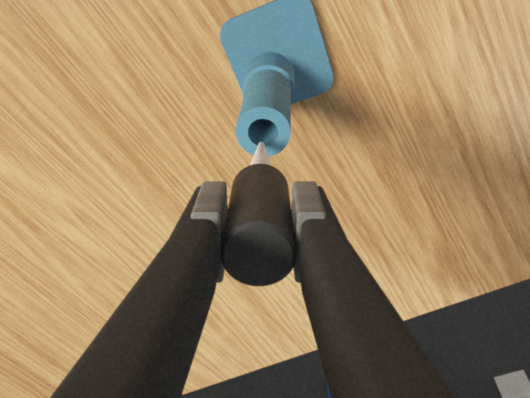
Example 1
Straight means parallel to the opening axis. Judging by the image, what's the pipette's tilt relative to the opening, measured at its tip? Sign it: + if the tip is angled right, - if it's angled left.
-2°
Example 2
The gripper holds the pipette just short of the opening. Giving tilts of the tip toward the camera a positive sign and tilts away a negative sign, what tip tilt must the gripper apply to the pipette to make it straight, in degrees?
+10°
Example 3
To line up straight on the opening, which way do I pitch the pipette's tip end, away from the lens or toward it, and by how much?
Toward the lens, 10°
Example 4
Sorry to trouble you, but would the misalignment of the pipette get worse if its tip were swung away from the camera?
Yes
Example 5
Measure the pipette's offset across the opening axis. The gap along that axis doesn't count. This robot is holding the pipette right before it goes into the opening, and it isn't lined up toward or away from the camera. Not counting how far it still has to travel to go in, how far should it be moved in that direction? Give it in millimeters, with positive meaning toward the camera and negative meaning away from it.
+4.5 mm
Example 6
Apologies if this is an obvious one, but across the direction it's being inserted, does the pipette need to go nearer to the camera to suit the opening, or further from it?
nearer
